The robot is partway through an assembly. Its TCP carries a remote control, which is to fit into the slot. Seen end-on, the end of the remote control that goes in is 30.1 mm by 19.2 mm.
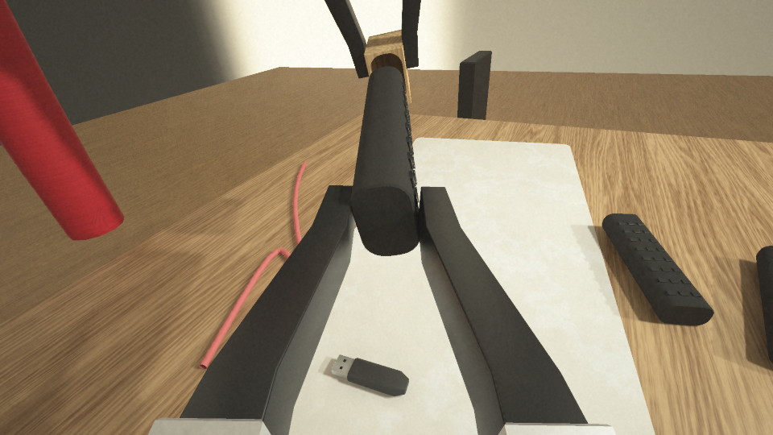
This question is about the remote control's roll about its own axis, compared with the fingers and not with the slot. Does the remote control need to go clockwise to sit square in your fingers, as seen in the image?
Yes
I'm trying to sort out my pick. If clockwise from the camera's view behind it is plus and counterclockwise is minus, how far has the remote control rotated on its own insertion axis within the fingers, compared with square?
-12°
